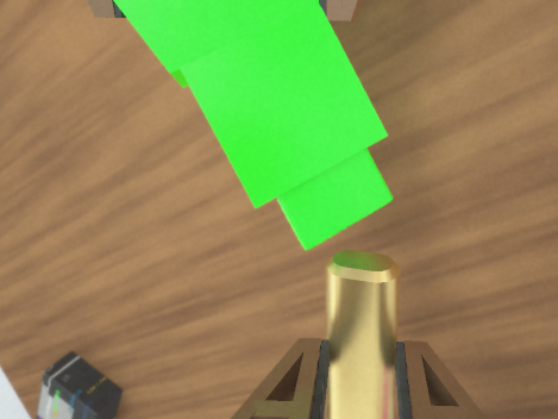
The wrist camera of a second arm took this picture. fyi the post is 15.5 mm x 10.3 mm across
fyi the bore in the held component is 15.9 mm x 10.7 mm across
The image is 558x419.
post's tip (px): (363, 260)
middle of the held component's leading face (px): (344, 220)
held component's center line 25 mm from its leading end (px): (288, 116)
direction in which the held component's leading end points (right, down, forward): [0.46, 0.88, 0.05]
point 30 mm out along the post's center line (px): (365, 118)
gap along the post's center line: 0.67 cm
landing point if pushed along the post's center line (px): (343, 249)

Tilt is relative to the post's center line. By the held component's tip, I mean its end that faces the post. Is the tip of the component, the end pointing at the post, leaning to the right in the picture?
Yes

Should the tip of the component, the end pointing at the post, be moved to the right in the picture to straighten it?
No

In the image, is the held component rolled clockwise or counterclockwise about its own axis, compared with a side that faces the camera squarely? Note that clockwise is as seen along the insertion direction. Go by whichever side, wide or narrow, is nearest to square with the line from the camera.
counterclockwise

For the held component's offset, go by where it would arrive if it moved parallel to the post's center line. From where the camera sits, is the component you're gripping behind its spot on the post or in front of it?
Behind

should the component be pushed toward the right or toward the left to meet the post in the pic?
toward the right

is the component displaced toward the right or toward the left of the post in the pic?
toward the left

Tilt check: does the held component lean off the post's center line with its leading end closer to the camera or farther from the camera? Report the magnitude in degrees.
11 deg closer

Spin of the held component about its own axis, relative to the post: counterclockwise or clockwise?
counterclockwise
